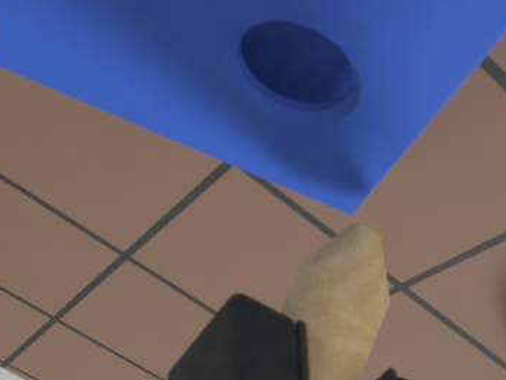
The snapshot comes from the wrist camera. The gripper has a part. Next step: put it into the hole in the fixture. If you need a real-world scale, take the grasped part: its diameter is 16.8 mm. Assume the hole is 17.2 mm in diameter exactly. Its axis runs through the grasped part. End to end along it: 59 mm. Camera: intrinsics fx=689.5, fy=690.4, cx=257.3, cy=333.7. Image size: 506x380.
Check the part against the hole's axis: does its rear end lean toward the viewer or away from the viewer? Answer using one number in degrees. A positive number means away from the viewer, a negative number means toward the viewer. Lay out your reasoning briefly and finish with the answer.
If it were straight, the part would be seen about 60° from end-on
It's seen about 77° from end-on
Its rear end leans 77 - 60 = 17° away from the viewer, so its tip points toward the viewer
=> +17
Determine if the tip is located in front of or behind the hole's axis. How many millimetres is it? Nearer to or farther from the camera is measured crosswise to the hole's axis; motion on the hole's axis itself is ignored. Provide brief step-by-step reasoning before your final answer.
Tip at (365, 230), hole at (291, 77)
Gap along the axis ≈ 5.3 mm
Pushed straight in, it lands at (373, 205)
Its miss has a component of 94.8 px away from the viewer
Scale that way ≈ 3.79 px/mm
Offset = 94.8 / 3.79 = 25.0 mm
=> 25.0 mm behind
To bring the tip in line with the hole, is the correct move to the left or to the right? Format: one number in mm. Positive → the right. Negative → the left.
-18.5
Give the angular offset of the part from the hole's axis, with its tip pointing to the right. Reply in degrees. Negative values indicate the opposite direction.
+3
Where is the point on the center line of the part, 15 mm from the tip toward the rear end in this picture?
(332, 311)
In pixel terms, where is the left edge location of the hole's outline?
(233, 58)
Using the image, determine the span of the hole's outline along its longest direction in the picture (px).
122
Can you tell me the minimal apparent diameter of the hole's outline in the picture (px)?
81
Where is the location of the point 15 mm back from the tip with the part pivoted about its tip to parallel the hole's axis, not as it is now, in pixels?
(341, 307)
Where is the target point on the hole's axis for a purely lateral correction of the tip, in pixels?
(279, 107)
